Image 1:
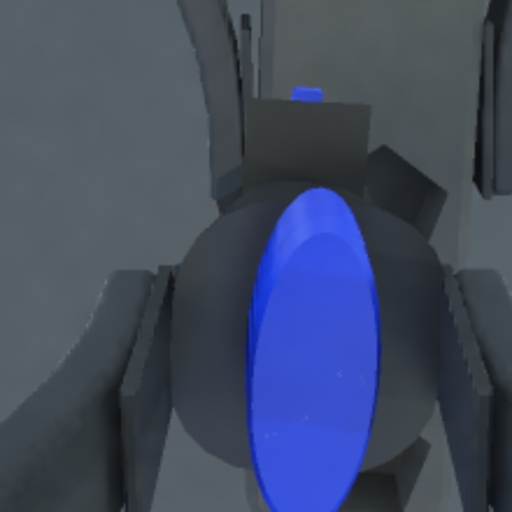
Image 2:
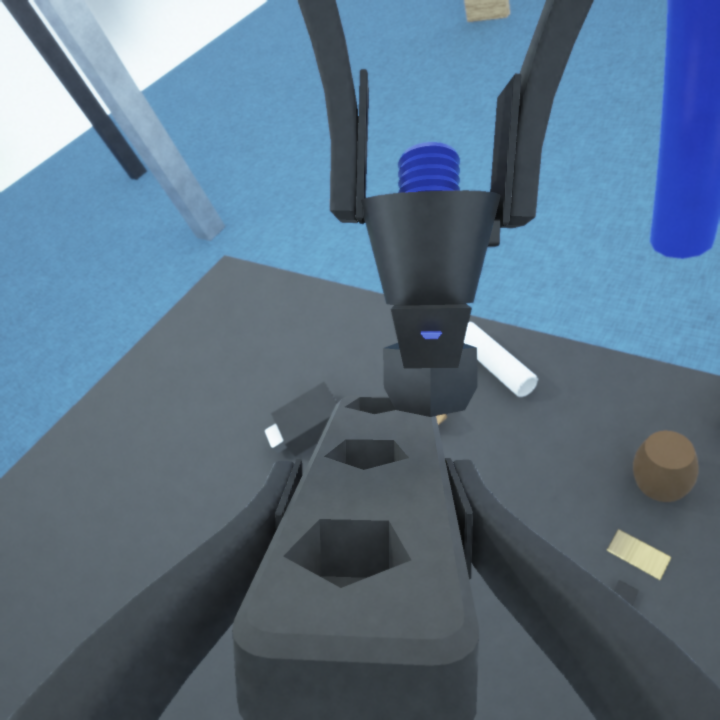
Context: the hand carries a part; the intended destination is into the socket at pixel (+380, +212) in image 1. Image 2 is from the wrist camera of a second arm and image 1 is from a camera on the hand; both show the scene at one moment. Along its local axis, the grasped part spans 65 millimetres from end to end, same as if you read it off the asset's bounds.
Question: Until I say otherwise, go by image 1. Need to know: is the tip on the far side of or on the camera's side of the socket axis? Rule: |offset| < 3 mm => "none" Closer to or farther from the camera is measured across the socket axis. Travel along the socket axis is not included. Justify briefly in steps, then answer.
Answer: Image 1: tip at x=288, y=192, socket at x=380, y=212
Image 2: tip at x=429, y=407, socket at x=367, y=452
Let g be the gap along the axis, d the offset away from image 1's camera, and s the offset to the right in image 1
s ≈ -15.4 mm
In image 1 it looks -8.0 mm out along the axis: 0.35 g + 0.93 d + 0.09 s = -8.0
In image 2 it looks 12.0 mm out along the axis: 0.93 g + 0.36 d - 0.06 s = 12.0
Solving: g = 17.2 mm, d = -13.6 mm
Final answer: camera's side
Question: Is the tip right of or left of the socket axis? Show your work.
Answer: Tip at x=288, y=192, socket at x=380, y=212
Gap along the axis ≈ 17.0 mm
Pushed straight in, it lands at x=285, y=163
Its miss has a component of 82.2 px left
Scale that way ≈ 5.33 px/mm
Offset = 82.2 / 5.33 = 15.4 mm
Final answer: left
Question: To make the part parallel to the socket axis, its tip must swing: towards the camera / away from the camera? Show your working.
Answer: If it were straight, the part would be seen about 18° from end-on
It's seen about 20° from end-on
Its rear end leans 20 - 18 = 2° away from the camera, so its tip points towards the camera
Final answer: away
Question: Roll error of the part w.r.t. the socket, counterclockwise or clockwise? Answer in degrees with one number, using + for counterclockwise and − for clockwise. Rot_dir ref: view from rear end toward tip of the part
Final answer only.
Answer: -2
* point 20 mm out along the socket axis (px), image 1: x=393, y=251
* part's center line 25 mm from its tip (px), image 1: x=295, y=249
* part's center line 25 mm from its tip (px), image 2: x=429, y=317
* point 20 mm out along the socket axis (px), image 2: x=366, y=388
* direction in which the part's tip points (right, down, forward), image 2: [0.02, 0.99, 0.15]
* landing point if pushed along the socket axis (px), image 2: x=429, y=464
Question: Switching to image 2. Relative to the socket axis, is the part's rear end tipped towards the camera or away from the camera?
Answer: away
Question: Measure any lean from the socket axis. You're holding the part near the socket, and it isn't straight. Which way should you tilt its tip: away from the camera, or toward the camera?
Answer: away
